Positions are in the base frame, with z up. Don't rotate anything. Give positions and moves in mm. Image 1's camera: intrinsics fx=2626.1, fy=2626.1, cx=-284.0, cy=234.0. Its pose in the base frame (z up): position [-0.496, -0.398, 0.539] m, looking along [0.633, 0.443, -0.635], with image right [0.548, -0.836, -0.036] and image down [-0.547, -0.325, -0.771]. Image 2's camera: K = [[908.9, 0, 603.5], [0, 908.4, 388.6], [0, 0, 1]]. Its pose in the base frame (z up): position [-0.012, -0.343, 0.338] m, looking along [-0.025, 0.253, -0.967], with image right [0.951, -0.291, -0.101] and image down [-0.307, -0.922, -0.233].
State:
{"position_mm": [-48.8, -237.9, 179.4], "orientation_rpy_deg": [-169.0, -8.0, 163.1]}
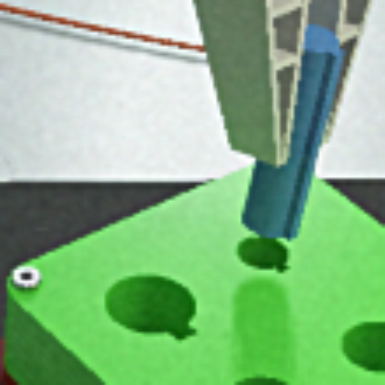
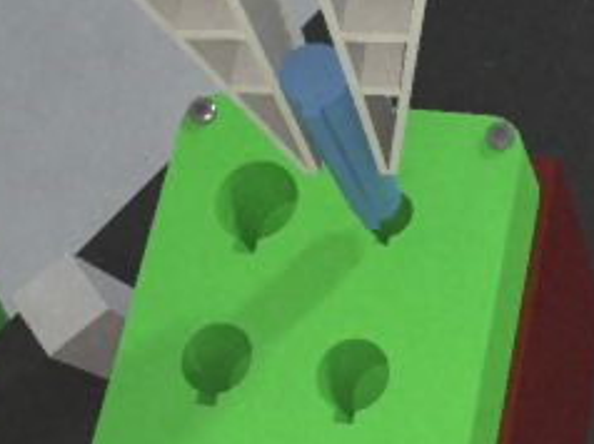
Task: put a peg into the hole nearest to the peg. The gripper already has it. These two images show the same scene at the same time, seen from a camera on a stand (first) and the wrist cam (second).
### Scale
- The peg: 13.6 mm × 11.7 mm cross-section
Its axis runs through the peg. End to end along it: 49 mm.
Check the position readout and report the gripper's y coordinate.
-237.9
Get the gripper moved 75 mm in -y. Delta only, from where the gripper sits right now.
[0.0, -75.0, 0.0]
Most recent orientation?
[-169.0, -8.0, 163.1]
